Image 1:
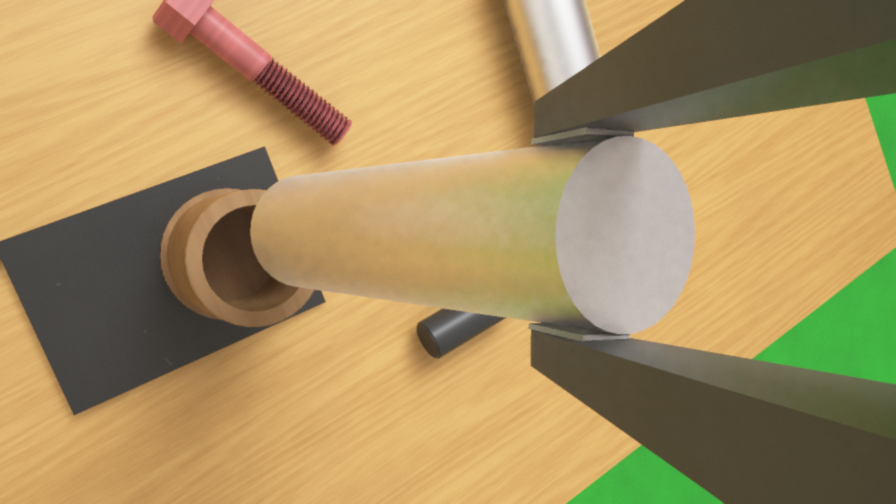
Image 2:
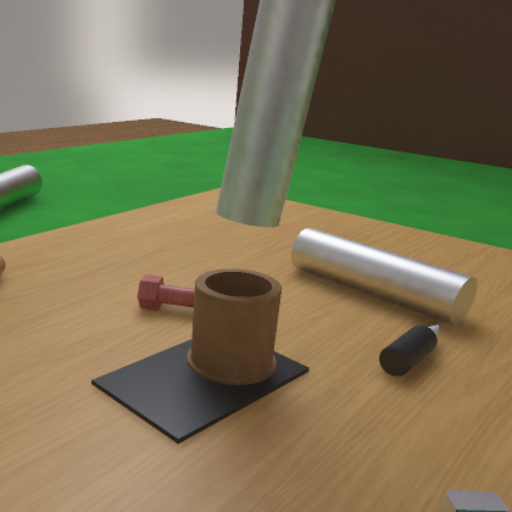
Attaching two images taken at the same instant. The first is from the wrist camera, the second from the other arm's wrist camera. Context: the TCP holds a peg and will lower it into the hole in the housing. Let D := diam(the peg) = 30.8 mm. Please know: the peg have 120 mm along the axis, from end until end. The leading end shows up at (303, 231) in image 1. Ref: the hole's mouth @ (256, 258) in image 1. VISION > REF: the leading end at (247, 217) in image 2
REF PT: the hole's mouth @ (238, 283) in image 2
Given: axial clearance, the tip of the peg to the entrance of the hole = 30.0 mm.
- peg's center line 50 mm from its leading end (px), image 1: (397, 232)
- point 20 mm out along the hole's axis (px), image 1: (272, 260)
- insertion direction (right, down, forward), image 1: [-0.43, -0.03, 0.90]
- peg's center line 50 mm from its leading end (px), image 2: (272, 108)
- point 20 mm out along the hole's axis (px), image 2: (242, 244)
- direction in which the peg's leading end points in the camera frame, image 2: [-0.17, 0.90, 0.39]
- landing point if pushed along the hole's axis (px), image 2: (241, 276)
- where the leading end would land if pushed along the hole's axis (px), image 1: (276, 231)
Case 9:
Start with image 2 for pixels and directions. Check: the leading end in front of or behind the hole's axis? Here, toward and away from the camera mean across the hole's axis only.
behind
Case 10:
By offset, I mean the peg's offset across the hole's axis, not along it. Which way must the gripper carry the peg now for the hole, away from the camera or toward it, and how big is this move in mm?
Toward the camera, 10.3 mm.
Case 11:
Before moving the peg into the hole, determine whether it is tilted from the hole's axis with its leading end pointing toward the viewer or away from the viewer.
toward
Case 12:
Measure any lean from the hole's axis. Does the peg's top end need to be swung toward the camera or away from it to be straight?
The top end needs to be swung toward the camera.
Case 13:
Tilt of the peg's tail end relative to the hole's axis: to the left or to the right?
right
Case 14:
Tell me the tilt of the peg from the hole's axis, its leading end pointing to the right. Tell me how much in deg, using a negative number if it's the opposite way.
-8
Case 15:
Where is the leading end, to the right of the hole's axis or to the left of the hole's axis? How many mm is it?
right, 1.4 mm
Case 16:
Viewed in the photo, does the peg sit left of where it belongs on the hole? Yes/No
No
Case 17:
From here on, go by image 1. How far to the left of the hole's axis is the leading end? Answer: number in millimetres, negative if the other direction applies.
-6.2
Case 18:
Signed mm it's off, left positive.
-6.2 mm
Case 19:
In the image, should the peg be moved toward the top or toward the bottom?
Bottom
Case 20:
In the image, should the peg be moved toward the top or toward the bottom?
Bottom
